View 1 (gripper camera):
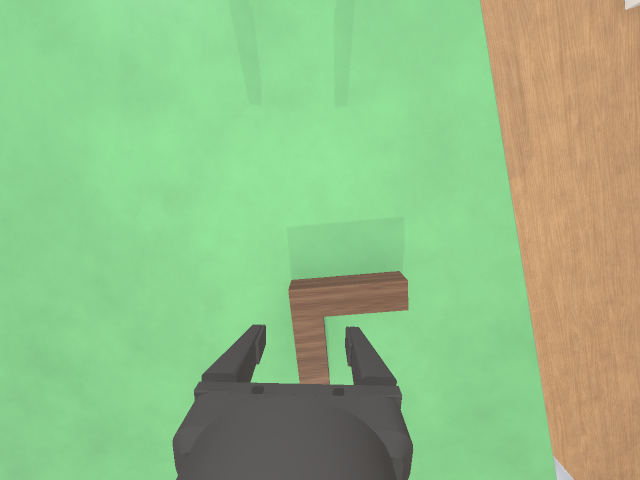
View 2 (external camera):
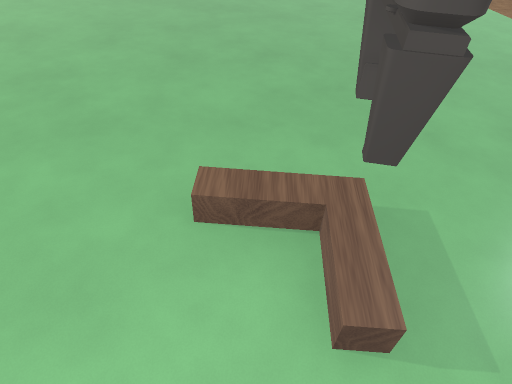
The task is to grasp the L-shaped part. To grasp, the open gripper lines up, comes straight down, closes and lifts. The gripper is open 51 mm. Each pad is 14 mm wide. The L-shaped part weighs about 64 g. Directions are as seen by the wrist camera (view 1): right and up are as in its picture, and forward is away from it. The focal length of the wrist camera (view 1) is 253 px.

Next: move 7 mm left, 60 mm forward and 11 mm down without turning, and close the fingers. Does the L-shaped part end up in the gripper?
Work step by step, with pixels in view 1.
Open fingertips: (273, 320) and (330, 322)
Their height above the table: 15 mm
Way in: clear.
The fingers overlap it by 9 mm from their tips.
Width at the pads: 27 mm
Once gripped, the pads press on it about 5° from head-on.
Weight: about 64 g
Center of mass: (331, 319), 22 mm horizontally from the middle of where it's gripped
The pads can hold that.
Answer: Yes.
